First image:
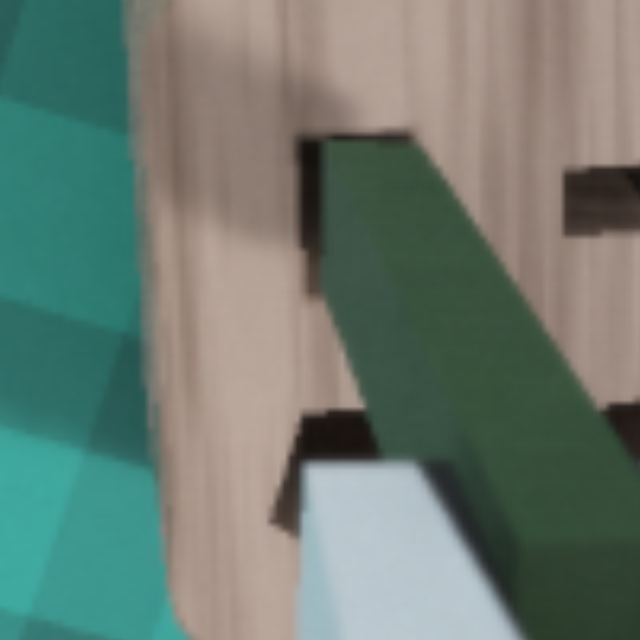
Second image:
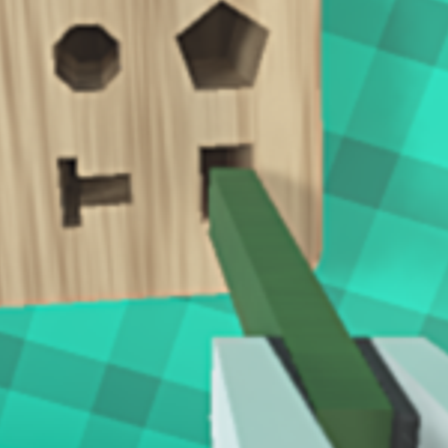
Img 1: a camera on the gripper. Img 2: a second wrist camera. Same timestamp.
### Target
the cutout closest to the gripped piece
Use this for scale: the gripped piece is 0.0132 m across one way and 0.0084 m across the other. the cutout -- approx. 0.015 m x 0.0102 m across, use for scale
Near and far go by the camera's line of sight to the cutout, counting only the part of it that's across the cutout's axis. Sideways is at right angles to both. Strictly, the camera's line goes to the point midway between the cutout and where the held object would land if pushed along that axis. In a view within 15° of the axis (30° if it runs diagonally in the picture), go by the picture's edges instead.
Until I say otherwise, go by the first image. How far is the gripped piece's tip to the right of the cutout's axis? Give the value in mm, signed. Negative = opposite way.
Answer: 1.0
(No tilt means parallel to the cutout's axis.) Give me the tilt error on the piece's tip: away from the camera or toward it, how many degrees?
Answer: Away from the camera, 2.6°
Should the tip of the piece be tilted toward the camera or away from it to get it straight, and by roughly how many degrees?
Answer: Toward the camera, 2.6°
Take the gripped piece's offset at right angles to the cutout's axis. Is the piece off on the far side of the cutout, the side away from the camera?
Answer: No
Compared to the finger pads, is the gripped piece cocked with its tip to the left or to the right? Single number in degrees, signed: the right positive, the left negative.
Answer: 0.9
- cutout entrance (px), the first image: (358, 216)
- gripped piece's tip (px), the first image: (370, 216)
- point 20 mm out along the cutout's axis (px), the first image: (388, 283)
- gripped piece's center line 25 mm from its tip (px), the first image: (408, 291)
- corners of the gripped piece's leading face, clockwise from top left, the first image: (324, 142), (420, 142), (415, 289), (320, 289)
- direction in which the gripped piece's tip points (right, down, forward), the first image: [0.02, -0.24, 0.97]
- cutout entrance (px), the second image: (227, 182)
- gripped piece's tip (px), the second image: (231, 202)
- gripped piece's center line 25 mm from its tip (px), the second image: (250, 245)
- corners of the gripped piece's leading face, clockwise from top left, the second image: (210, 169), (254, 169), (251, 234), (208, 234)
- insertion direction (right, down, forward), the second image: [0.00, -0.28, 0.96]
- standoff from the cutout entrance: 7.3 mm
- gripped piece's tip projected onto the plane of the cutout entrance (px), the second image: (226, 193)
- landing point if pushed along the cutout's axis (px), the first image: (359, 194)
